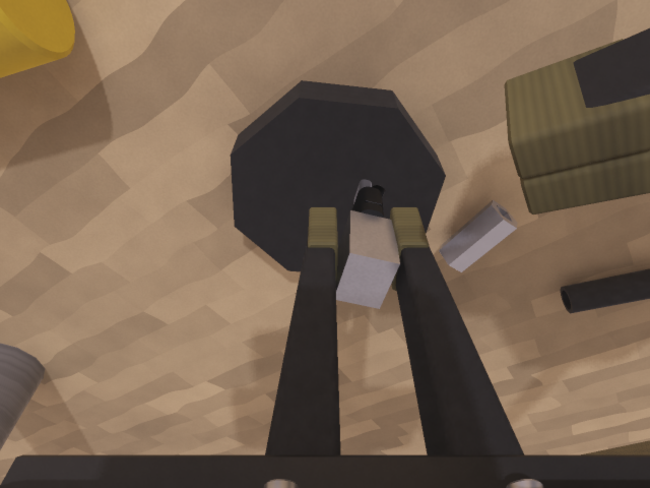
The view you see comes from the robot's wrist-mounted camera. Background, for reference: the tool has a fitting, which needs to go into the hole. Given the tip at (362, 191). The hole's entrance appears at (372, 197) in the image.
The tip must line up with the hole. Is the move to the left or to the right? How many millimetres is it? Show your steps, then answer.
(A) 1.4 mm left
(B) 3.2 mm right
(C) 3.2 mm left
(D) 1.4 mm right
Tip at (362, 191), hole at (372, 197)
Gap along the axis ≈ 5.8 mm
Pushed straight in, it lands at (361, 182)
Its miss has a component of 9.0 px to the left
Scale that way ≈ 2.81 px/mm
Offset = 9.0 / 2.81 = 3.2 mm
Answer: B
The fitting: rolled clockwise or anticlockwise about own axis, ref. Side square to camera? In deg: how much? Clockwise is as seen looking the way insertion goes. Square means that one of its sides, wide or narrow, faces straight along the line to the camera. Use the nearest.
clockwise, 18 deg
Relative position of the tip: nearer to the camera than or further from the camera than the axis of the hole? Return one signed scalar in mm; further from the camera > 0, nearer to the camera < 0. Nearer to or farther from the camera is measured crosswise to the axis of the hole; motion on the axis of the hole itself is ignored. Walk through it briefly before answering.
Tip at (362, 191), hole at (372, 197)
Gap along the axis ≈ 5.8 mm
Pushed straight in, it lands at (361, 182)
Its miss has a component of 16.9 px nearer to the camera
Scale that way ≈ 2.34 px/mm
Offset = 16.9 / 2.34 = 7.2 mm
Answer: -7.2
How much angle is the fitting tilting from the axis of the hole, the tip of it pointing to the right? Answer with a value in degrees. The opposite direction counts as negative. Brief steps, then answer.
Tip at (362, 191)
30 mm back along its center line: (364, 244)
If it were straight, that would be at (369, 249)
The difference has a component of 4.1 px to the left
At about 3.53 px/mm, that's 4.1 / 3.53 = 1.2 mm
Its rear end leans asin(1.2 / 30) = 2° that way, so its tip points to the right
Answer: 2
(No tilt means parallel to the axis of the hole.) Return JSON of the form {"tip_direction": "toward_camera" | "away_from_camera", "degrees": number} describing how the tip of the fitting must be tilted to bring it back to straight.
{"tip_direction": "toward_camera", "degrees": 4}
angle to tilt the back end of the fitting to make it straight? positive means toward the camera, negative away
-4°
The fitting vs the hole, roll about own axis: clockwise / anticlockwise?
anticlockwise
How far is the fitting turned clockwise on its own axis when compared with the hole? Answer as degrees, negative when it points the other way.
-15
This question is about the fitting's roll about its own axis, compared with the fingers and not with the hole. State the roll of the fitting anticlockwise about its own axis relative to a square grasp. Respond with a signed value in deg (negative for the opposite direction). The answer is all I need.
-13
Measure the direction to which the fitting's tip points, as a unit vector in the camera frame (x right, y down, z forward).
[0.06, -0.60, 0.80]
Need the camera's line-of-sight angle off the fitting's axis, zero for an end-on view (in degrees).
30 deg
